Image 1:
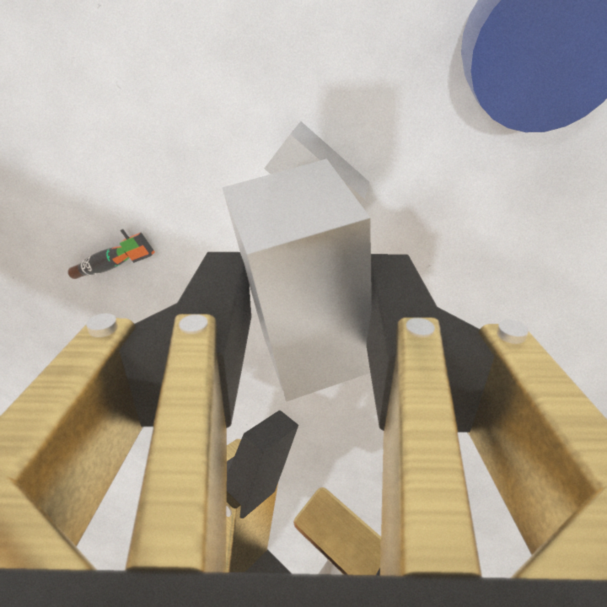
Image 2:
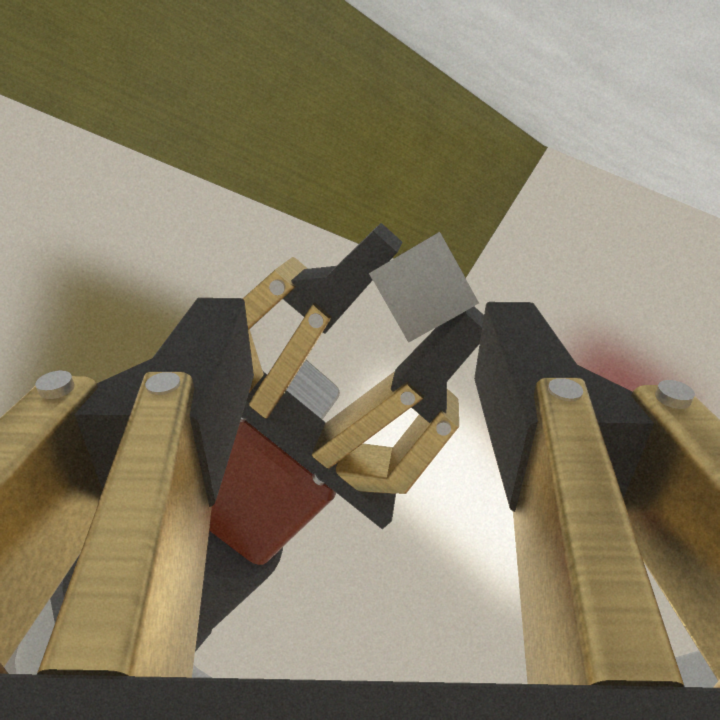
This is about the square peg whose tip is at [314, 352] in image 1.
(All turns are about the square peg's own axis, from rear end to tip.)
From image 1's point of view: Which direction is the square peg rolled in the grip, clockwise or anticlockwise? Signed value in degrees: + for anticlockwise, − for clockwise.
+19

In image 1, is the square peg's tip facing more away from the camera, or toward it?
away

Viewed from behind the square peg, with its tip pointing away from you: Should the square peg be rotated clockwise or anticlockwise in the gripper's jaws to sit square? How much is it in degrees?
19° clockwise

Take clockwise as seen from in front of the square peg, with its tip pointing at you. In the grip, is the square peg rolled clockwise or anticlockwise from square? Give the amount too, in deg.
19° clockwise

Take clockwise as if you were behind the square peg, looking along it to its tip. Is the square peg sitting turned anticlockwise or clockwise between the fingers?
anticlockwise
